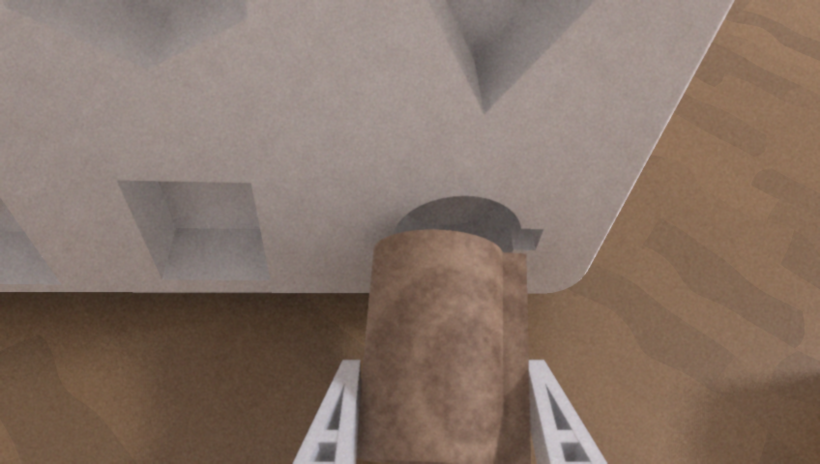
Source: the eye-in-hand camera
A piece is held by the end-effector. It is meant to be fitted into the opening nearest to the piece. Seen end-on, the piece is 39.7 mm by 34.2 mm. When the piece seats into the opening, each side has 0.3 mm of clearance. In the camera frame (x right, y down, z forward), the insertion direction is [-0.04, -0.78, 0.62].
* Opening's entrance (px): (456, 238)
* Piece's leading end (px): (437, 255)
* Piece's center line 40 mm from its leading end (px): (431, 412)
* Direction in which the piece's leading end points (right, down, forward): [0.06, -0.92, 0.39]
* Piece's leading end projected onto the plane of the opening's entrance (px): (436, 240)
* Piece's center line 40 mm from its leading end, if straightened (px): (450, 401)
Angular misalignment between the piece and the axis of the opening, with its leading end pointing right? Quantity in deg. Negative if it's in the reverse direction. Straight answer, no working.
7
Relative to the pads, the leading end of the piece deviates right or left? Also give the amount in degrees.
Right, 3°
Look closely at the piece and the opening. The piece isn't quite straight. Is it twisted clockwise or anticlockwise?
anticlockwise
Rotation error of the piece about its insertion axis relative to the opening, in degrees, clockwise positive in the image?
-4
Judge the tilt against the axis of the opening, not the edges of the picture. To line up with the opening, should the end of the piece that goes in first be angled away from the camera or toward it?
away
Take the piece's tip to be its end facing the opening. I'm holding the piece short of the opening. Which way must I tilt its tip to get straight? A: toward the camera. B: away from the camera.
B
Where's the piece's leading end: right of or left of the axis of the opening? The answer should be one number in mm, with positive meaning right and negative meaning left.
-5.4
